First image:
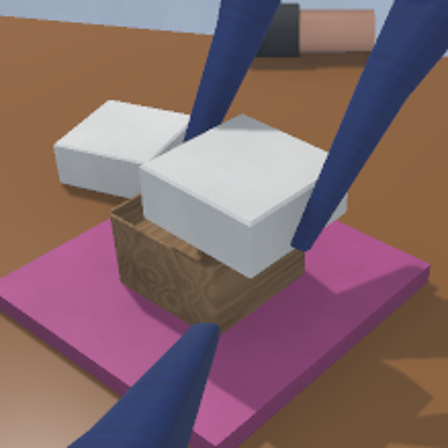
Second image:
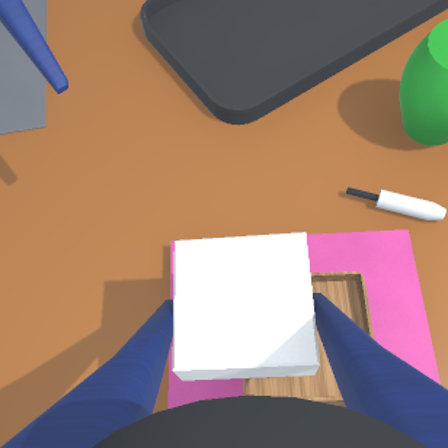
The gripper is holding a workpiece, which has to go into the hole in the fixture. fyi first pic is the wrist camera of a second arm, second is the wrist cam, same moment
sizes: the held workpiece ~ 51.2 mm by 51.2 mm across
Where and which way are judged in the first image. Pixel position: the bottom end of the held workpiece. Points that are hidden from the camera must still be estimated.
(246, 217)

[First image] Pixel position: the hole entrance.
(208, 208)

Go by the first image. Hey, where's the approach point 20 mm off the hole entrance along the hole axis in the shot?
(205, 163)

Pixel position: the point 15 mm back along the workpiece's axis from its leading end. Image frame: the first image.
(245, 181)

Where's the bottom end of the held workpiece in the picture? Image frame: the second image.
(244, 315)

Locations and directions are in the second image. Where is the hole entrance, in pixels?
(306, 333)

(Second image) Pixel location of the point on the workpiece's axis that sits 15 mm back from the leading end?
(243, 304)

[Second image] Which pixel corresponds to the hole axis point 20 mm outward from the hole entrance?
(312, 320)

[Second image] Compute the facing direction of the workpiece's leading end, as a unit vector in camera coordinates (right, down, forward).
[0.10, 0.38, 0.92]

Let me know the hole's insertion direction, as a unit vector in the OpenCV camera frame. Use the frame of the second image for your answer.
[0.07, 0.39, 0.92]

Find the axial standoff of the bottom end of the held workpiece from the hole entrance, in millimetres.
10

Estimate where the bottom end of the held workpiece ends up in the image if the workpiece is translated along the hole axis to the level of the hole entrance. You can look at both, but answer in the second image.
(245, 322)

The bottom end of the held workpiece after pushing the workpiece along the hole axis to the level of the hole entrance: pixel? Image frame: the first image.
(247, 240)

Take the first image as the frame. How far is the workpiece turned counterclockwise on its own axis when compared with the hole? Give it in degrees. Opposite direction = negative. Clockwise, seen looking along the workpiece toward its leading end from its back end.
0

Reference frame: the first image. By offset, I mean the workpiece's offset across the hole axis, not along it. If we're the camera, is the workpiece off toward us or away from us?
toward us

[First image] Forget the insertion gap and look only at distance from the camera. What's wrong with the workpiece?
Too close to the camera.

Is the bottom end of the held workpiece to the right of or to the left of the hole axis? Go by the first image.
right
